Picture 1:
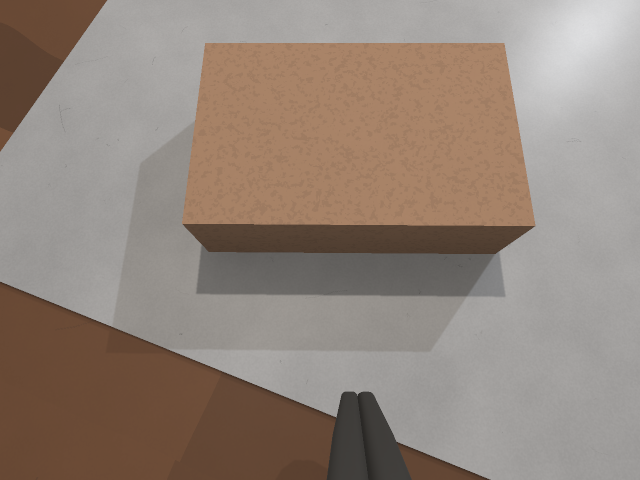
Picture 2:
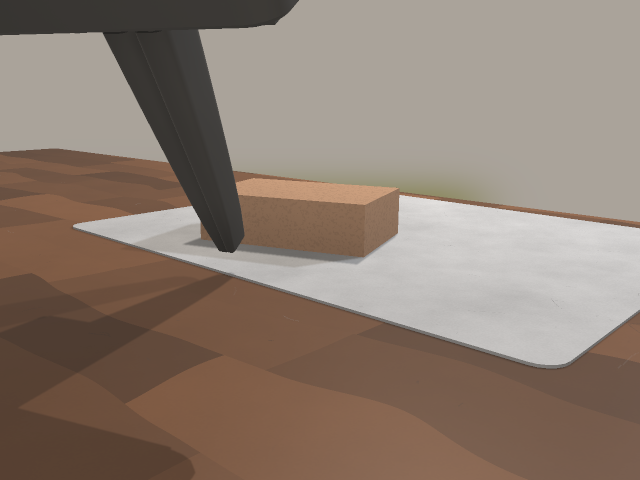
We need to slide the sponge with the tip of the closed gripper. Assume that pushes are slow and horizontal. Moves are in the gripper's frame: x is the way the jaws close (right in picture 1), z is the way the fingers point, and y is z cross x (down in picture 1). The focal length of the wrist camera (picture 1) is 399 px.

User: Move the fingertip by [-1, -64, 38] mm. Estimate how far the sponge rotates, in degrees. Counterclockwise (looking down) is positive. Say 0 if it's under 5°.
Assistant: 0

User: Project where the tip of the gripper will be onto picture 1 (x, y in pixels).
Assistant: [349, 188]

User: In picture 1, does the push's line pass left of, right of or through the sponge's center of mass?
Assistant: Through it
